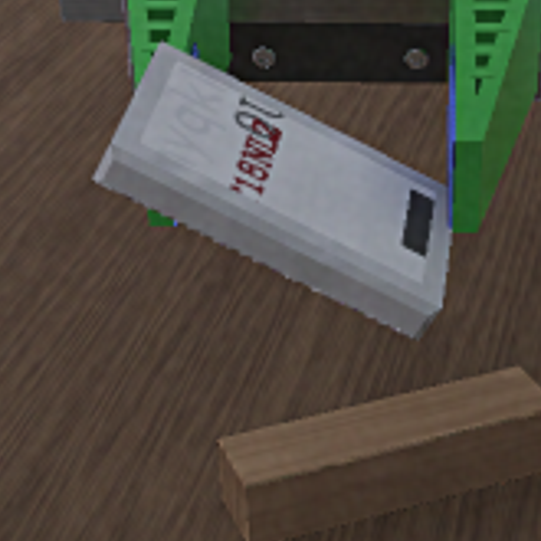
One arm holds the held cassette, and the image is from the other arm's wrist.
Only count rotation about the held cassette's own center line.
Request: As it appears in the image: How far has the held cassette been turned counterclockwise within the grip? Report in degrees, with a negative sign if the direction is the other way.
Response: -28

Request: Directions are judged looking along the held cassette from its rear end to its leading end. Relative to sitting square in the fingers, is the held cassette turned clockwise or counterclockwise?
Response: Counterclockwise

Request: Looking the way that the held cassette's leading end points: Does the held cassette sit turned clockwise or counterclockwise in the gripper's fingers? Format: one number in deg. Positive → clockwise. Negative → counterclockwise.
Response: -28

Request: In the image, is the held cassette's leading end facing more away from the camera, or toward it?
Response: Toward

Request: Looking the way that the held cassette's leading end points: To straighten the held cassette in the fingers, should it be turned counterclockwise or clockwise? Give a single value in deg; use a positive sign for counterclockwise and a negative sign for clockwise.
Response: -28
